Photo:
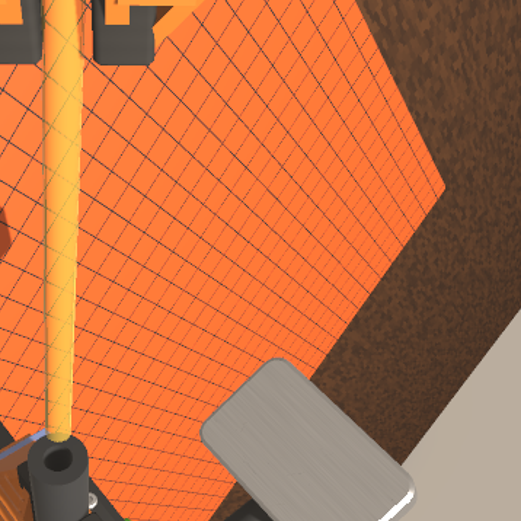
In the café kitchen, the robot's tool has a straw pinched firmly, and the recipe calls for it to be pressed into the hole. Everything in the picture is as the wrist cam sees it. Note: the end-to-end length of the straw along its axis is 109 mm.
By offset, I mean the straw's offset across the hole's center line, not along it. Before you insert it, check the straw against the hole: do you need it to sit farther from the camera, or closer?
Closer
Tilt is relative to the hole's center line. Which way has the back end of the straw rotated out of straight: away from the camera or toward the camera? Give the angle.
Away from the camera, 4°
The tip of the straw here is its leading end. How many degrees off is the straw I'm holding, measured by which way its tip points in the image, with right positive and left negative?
-3°
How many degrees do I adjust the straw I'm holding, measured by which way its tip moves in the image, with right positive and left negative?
3°
